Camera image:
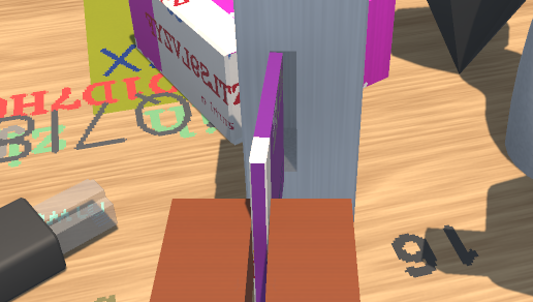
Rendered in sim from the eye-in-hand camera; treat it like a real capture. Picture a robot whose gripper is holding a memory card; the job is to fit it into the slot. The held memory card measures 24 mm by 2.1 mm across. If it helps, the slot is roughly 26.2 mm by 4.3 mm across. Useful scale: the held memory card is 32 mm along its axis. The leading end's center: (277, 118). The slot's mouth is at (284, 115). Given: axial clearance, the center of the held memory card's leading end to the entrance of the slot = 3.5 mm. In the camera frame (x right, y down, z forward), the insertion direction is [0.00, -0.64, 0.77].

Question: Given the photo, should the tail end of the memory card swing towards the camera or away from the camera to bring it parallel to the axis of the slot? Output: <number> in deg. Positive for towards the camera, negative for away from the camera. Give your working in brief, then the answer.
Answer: Leading end at (277, 118)
30 mm back along its center line: (261, 230)
If it were straight, that would be at (271, 256)
The difference has a component of 23.2 px towards the camera
At about 5.09 px/mm, that's 23.2 / 5.09 = 4.6 mm
Its tail end leans asin(4.6 / 30) = 9° that way, so its leading end points away from the camera
So: -9
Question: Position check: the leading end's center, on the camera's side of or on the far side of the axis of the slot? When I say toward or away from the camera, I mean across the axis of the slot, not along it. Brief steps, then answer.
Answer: Leading end at (277, 118), slot at (284, 115)
Gap along the axis ≈ 3.5 mm
Pushed straight in, it lands at (277, 105)
Its miss has a component of 9.6 px towards the camera
Scale that way ≈ 4.64 px/mm
Offset = 9.6 / 4.64 = 2.1 mm
So: Camera's side
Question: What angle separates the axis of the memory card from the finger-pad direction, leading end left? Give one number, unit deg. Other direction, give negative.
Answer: -2
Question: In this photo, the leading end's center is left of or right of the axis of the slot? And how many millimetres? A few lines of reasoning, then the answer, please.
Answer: Leading end at (277, 118), slot at (284, 115)
Gap along the axis ≈ 3.5 mm
Pushed straight in, it lands at (277, 105)
Its miss has a component of 6.8 px left
Scale that way ≈ 5.86 px/mm
Offset = 6.8 / 5.86 = 1.2 mm
So: Left, 1.2 mm
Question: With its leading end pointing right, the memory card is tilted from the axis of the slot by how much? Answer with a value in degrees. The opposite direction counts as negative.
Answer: 3
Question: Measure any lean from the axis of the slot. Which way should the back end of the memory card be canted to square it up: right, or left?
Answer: It should be canted right.
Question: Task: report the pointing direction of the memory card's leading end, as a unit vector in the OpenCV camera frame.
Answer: [0.04, -0.52, 0.85]
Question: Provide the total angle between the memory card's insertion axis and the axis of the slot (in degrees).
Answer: 9°
